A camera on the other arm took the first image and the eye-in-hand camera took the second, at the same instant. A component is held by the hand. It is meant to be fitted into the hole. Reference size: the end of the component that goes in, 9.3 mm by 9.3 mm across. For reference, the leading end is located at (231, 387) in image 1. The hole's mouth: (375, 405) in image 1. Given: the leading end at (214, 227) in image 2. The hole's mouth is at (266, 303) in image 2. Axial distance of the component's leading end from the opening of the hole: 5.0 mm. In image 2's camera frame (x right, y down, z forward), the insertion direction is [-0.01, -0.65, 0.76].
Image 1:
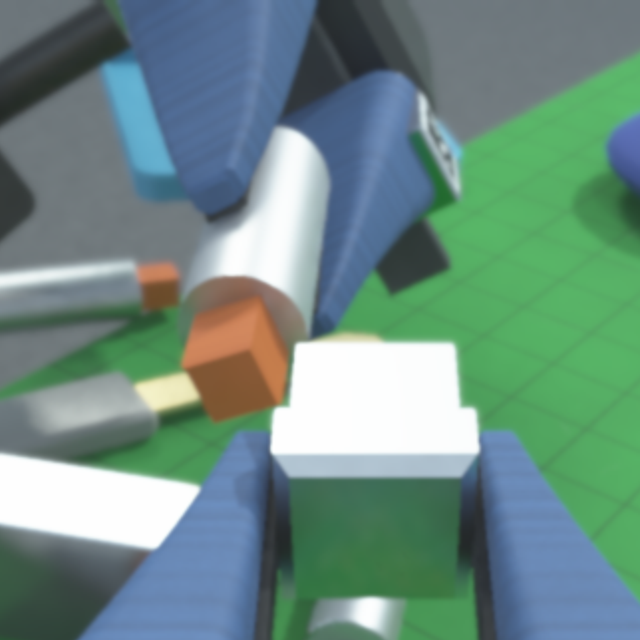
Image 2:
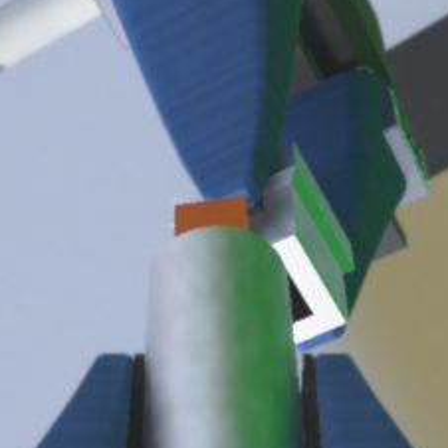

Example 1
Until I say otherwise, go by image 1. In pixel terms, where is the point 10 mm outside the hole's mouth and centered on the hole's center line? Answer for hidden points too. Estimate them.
(375, 358)
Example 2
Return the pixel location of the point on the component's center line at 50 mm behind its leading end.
(270, 198)
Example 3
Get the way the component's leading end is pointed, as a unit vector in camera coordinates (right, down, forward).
[-0.03, 0.64, -0.77]
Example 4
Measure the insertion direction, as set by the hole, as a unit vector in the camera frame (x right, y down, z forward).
[0.00, 0.65, -0.76]
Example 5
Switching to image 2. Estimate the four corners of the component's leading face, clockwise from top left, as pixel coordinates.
(176, 204), (242, 195), (251, 250), (186, 258)
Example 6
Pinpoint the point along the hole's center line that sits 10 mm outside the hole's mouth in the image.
(269, 345)
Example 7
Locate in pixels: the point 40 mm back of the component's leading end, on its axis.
(223, 430)
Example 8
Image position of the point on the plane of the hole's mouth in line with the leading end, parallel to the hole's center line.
(214, 208)
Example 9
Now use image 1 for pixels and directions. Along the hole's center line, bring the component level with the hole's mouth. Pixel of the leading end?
(228, 411)
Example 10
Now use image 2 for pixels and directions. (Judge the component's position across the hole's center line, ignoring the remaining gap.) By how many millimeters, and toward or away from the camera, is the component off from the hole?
16 mm toward the camera.
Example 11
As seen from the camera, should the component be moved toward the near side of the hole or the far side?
far
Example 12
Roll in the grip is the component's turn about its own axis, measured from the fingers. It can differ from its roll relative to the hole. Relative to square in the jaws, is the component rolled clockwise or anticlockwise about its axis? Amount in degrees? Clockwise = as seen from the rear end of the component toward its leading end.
anticlockwise, 8°
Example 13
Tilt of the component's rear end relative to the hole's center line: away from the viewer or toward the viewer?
away
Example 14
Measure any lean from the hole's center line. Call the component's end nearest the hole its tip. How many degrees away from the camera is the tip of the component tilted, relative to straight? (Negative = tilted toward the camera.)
-2°
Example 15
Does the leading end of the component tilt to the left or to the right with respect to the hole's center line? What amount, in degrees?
left, 1°
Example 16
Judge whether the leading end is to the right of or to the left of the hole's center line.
left
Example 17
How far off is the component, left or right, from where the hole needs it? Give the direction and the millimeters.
7 mm left
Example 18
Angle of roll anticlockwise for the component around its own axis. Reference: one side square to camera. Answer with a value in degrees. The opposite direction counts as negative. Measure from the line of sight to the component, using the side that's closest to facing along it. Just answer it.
6
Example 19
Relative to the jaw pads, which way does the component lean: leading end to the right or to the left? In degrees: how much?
left, 2°
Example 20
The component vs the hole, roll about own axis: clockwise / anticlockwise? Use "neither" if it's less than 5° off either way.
clockwise
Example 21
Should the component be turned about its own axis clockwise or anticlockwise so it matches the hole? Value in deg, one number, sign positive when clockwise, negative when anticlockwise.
-20
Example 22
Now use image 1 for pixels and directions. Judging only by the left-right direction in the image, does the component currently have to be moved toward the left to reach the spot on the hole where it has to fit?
No
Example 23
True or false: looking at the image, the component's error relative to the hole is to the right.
False
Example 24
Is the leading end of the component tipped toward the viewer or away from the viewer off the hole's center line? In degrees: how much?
0°
